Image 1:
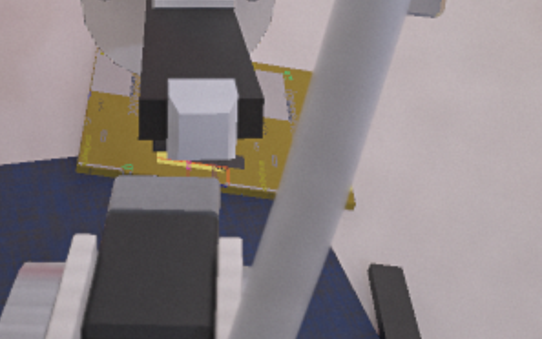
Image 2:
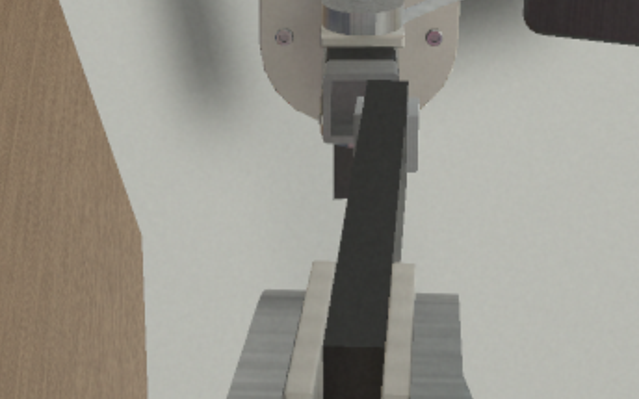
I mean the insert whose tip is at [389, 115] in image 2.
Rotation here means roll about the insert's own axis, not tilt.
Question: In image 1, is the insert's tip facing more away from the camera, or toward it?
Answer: toward
